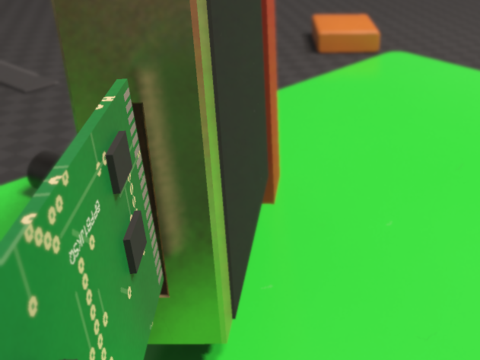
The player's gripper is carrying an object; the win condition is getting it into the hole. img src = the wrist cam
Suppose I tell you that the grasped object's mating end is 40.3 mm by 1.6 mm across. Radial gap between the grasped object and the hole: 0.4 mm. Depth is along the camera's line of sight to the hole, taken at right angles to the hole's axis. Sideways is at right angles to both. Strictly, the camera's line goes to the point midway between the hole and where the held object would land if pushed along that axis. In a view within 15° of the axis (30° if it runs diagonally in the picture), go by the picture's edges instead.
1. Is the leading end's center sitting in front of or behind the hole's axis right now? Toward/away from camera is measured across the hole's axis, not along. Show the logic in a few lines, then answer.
Leading end at (142, 187), hole at (148, 207)
Gap along the axis ≈ 2.8 mm
Pushed straight in, it lands at (147, 179)
Its miss has a component of 24.9 px toward the viewer
Scale that way ≈ 4.65 px/mm
Offset = 24.9 / 4.65 = 5.4 mm
Answer: in front
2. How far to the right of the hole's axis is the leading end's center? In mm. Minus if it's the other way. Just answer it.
-2.7
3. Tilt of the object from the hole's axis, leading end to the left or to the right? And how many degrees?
5° left
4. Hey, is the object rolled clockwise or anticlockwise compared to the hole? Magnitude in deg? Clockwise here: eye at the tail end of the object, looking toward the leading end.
2° anticlockwise
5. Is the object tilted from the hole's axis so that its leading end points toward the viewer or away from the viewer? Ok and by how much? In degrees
4° away
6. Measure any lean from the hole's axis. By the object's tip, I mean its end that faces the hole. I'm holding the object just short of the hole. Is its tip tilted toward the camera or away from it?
Away from the camera.
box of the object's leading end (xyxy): [117, 79, 163, 278]
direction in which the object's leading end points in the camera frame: [-0.15, -0.41, 0.90]
